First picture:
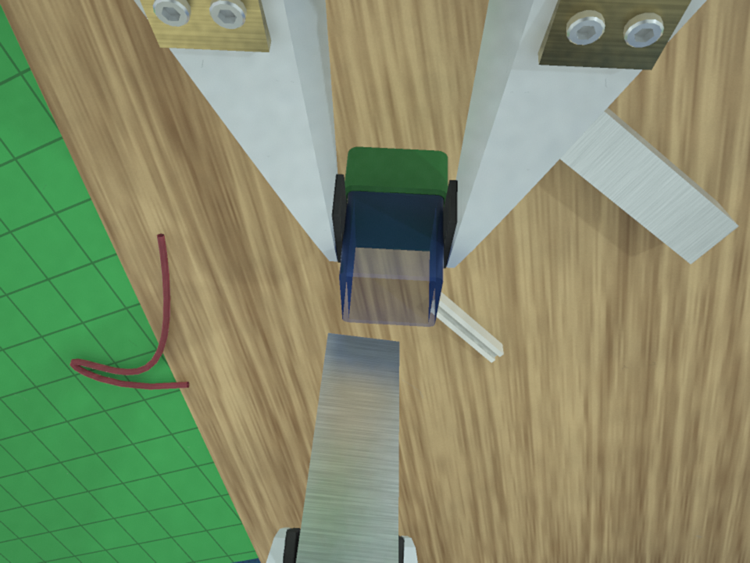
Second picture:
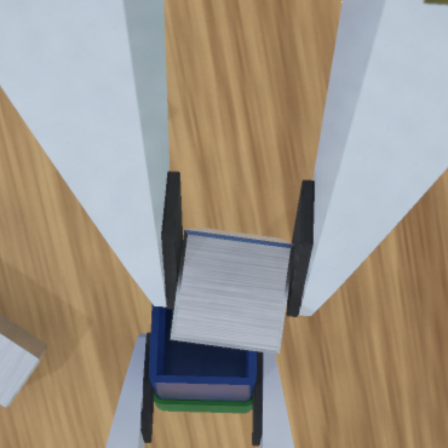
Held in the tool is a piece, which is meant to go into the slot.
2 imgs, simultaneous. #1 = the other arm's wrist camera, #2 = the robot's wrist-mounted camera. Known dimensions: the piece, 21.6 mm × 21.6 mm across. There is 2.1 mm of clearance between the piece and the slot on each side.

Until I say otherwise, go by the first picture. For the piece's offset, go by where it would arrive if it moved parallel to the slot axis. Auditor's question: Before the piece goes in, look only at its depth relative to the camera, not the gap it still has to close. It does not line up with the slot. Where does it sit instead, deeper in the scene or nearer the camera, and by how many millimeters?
Deeper in the scene, 13.5 mm

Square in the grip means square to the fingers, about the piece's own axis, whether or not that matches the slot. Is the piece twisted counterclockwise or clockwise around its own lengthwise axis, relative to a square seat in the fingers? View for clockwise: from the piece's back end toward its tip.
Clockwise

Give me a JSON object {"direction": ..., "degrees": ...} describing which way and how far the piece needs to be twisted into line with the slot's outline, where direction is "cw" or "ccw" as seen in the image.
{"direction": "ccw", "degrees": 6}

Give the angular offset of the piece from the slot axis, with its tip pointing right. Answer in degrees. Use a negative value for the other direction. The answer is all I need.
-1

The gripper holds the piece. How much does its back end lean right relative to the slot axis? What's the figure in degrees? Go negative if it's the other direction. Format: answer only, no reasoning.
1

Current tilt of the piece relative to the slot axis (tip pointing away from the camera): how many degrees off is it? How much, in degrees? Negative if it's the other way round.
19

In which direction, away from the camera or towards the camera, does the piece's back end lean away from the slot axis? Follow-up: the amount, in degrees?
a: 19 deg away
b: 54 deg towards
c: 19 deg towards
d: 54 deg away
c
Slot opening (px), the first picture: [389, 301]
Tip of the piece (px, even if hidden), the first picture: [359, 360]
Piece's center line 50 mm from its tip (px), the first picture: [348, 506]
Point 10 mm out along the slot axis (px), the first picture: [388, 330]
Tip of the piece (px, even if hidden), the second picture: [235, 272]
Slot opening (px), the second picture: [204, 331]
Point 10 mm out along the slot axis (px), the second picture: [203, 323]
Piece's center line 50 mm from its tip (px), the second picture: [233, 285]
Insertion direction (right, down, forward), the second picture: [-0.01, 0.21, 0.98]
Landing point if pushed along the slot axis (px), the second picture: [234, 286]
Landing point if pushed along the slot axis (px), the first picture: [363, 320]

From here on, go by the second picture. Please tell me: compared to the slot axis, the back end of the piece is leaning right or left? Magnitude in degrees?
Left, 2 deg

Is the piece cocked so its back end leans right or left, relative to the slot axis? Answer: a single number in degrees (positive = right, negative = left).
-2
